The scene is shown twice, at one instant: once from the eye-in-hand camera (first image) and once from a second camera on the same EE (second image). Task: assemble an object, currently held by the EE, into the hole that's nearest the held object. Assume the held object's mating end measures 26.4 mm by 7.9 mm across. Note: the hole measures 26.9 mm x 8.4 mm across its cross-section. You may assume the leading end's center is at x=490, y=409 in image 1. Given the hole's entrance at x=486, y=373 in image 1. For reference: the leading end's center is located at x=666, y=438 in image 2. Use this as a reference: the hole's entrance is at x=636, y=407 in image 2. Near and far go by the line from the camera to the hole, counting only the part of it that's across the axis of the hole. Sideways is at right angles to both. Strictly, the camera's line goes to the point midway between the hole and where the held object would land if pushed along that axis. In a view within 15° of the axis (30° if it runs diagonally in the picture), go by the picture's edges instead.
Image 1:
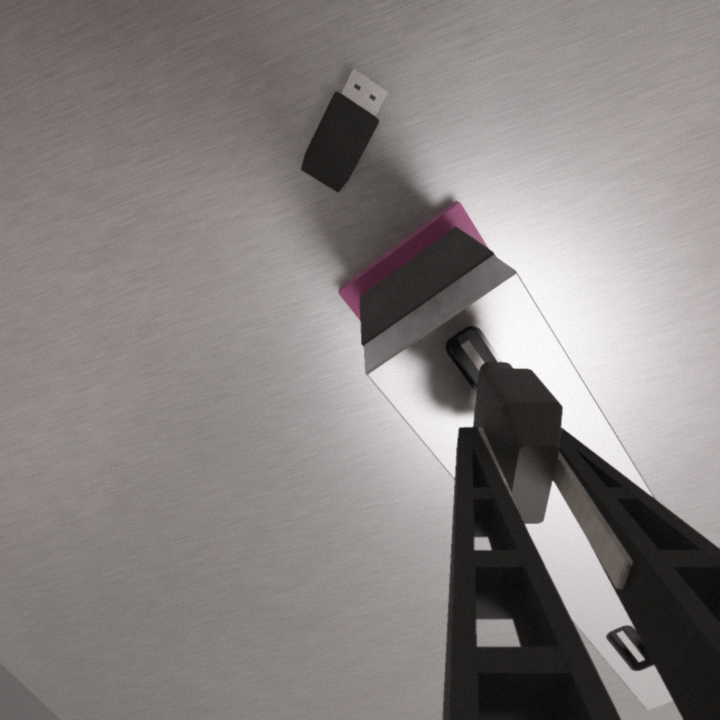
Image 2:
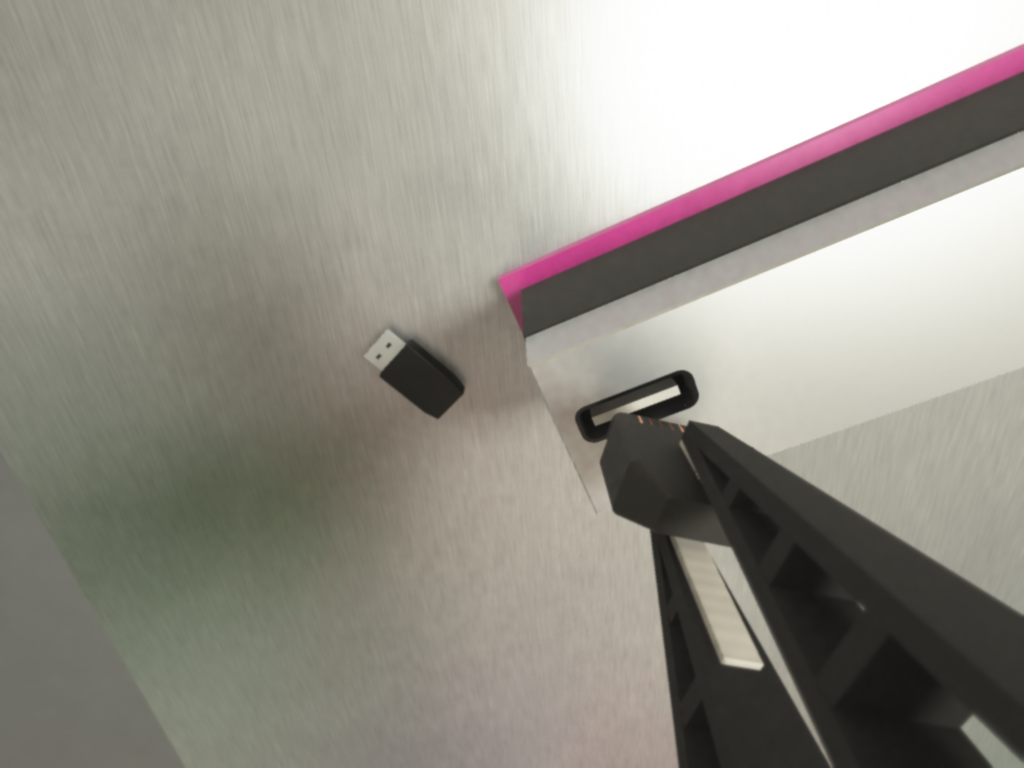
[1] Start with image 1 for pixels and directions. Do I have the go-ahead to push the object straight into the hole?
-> Not yet. Twist the object 37° counterclockwise, as seen from its rear end. Move the object 3.7 mm right and 3.6 mm to the near side. Then push it straight in.
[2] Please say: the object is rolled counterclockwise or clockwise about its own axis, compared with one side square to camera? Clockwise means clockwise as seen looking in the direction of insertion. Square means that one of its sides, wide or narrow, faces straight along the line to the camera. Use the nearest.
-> Clockwise
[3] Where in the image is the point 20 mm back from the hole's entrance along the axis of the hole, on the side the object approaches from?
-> x=510, y=411
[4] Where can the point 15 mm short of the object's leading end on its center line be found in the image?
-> x=509, y=444
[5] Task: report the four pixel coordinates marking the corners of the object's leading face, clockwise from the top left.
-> x=480, y=361, x=513, y=361, x=499, y=452, x=469, y=453
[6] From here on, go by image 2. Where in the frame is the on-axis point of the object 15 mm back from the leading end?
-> x=687, y=477
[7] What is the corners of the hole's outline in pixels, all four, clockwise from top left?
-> x=576, y=413, x=686, y=371, x=696, y=401, x=588, y=441
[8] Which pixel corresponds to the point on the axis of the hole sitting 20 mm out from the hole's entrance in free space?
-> x=657, y=452
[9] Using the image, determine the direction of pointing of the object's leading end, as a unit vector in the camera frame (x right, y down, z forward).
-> [0.01, -0.41, 0.91]
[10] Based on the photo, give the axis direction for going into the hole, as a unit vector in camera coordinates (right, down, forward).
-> [0.01, -0.41, 0.91]
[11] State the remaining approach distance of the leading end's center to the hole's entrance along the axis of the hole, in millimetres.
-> 10.3 mm
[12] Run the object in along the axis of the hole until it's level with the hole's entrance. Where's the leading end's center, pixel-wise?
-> x=655, y=416
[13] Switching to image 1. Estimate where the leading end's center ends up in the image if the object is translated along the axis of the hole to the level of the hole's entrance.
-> x=479, y=389
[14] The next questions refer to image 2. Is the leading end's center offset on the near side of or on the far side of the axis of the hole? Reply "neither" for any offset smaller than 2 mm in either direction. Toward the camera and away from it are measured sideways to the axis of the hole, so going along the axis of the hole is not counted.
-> Far side
